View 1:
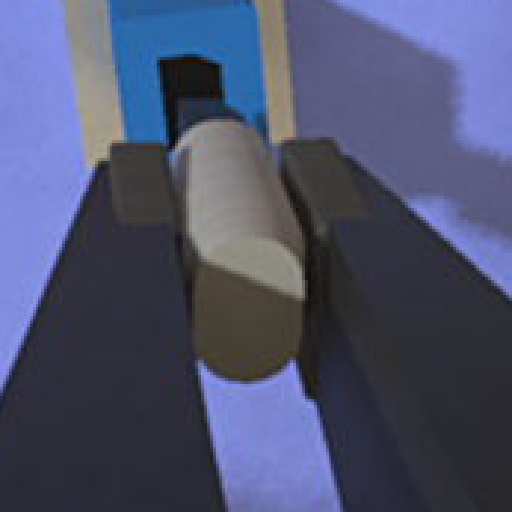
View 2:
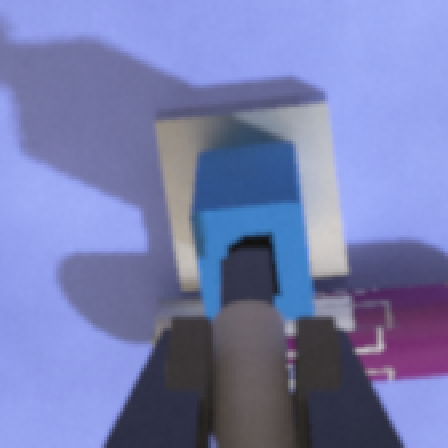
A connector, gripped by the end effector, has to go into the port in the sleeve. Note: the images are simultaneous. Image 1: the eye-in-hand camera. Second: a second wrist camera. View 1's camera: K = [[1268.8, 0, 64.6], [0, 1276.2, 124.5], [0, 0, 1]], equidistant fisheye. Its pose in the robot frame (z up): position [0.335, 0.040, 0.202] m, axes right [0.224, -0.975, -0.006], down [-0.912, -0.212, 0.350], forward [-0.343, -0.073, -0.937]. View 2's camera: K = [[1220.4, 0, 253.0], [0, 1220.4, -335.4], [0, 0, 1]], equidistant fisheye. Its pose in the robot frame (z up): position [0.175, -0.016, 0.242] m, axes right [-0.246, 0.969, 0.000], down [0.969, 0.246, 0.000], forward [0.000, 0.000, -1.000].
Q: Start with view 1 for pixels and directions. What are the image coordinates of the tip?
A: [211, 150]
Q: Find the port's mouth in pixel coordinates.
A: [193, 101]
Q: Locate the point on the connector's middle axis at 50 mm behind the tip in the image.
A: [243, 290]
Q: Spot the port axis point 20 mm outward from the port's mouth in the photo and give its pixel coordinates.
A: [207, 154]
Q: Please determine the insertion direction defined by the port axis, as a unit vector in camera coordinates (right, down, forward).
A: [0.01, -0.35, 0.94]
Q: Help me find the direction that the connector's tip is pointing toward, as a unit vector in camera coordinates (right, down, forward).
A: [0.05, -0.25, 0.97]
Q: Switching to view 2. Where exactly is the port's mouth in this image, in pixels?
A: [253, 266]
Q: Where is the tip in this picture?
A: [244, 279]
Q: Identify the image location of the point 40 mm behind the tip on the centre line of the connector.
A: [254, 427]
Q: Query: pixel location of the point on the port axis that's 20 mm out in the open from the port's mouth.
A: [253, 320]
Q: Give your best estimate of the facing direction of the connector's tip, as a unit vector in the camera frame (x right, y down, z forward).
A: [-0.04, -0.11, 0.99]
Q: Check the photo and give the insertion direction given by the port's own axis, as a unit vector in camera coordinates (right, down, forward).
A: [0.00, 0.00, 1.00]
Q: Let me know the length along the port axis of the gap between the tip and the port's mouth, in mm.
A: 10.7 mm
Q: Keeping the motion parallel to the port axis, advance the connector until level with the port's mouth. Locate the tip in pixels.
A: [245, 252]
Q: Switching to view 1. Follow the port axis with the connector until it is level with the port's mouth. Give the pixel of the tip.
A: [203, 121]
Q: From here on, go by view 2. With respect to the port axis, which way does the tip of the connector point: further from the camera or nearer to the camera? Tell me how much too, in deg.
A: Nearer, 6 degrees
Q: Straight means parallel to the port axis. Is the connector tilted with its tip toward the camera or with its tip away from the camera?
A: It's tilted 6° with its tip toward the camera.
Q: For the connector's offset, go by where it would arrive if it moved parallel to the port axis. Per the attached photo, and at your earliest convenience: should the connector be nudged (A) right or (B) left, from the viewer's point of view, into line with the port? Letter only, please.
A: A
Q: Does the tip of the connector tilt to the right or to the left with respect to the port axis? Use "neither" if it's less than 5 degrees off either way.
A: neither
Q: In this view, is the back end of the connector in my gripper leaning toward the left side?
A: No
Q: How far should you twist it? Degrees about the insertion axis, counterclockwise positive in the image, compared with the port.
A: +7
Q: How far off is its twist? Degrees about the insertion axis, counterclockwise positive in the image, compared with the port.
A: -7
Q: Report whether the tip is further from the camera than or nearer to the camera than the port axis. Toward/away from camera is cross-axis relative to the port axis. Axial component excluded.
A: Nearer
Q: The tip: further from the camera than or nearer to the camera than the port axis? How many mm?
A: Nearer, 3.1 mm
